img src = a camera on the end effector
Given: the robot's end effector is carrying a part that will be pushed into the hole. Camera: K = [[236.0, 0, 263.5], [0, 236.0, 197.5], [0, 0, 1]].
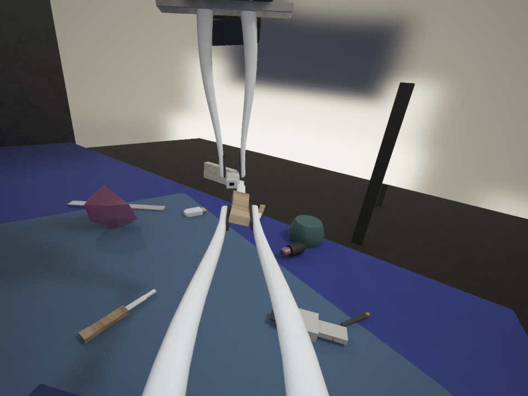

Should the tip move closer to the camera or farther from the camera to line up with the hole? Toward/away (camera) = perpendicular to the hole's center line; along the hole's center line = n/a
Farther
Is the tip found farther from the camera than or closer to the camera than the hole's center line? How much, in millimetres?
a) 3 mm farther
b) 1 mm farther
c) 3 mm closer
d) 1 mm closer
c
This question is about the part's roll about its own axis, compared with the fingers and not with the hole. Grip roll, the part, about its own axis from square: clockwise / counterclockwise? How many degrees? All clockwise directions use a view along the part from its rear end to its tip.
Hard to tell from this view: probably between 64° clockwise and 9° clockwise. A closer look or another angle would help.
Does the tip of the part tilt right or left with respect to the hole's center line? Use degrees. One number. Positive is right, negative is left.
1
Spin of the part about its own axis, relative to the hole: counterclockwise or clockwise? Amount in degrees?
Hard to tell from this view: somewhere between 33° clockwise and 22° counterclockwise. I'd look again from closer, or from another side.
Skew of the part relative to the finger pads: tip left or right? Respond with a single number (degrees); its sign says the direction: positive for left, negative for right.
-1
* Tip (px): (241, 182)
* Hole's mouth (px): (231, 184)
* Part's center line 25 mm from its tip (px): (240, 191)
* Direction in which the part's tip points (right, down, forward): [-0.07, -0.34, 0.94]
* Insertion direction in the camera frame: [-0.08, -0.34, 0.94]
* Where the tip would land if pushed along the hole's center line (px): (241, 181)
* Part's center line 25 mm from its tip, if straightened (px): (241, 191)
